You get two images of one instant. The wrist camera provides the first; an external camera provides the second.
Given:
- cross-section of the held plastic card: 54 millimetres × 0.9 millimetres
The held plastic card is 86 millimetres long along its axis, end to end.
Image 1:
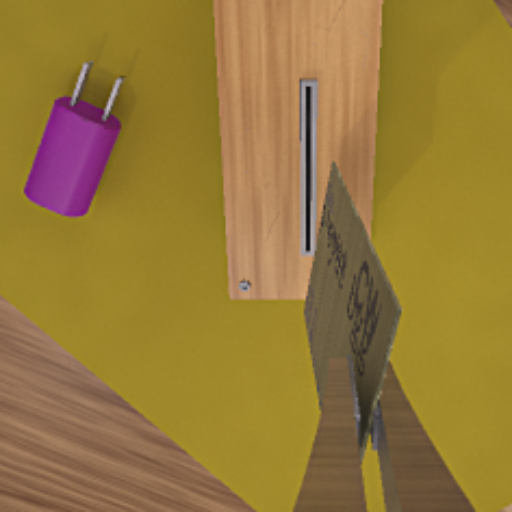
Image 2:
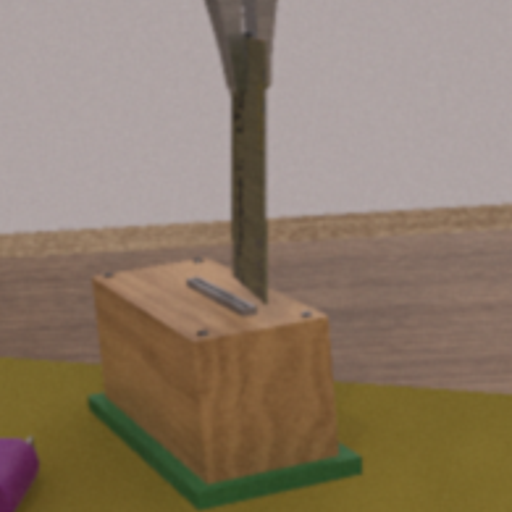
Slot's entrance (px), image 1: (308, 173)
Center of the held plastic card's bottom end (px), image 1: (318, 240)
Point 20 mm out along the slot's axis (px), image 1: (309, 196)
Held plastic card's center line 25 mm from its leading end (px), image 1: (328, 277)
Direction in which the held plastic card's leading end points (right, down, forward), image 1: [-0.09, -0.39, 0.92]
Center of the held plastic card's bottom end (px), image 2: (248, 289)
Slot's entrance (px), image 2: (219, 291)
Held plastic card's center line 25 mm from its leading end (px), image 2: (248, 218)
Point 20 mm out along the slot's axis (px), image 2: (214, 237)
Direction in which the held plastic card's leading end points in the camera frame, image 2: [0.01, 0.98, 0.21]
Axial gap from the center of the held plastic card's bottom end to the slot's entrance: 4.2 mm
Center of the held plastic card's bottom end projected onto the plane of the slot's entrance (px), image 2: (249, 301)
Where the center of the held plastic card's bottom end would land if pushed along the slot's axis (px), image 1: (317, 234)
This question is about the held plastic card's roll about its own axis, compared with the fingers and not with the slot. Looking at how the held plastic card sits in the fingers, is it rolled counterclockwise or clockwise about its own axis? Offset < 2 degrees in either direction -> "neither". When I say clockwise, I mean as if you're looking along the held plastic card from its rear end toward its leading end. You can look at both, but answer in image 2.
Clockwise
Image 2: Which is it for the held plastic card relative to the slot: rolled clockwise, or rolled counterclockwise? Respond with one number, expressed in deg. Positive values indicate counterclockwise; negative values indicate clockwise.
-9
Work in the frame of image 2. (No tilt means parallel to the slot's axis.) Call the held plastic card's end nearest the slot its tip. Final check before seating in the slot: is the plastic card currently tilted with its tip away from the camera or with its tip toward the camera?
It is tilted with its tip 2° toward the camera.
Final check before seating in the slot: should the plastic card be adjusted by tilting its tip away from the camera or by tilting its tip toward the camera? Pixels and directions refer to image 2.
It should be adjusted by tilting its tip 2° away from the camera.
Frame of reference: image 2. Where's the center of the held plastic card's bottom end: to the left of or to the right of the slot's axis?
Right
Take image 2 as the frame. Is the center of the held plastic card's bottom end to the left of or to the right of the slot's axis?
Right
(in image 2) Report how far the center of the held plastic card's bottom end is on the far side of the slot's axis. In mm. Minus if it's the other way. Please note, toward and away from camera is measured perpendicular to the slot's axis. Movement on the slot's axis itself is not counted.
-19.0
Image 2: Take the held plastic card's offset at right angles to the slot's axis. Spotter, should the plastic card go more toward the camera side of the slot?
No
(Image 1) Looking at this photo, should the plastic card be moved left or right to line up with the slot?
It should be moved left.
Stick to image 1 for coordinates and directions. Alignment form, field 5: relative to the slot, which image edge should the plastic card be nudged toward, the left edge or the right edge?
Left edge
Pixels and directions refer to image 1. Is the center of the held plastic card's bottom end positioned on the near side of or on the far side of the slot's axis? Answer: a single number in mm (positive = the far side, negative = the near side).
21.5
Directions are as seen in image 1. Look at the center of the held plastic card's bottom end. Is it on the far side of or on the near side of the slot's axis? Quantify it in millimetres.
21.5 mm to the far side
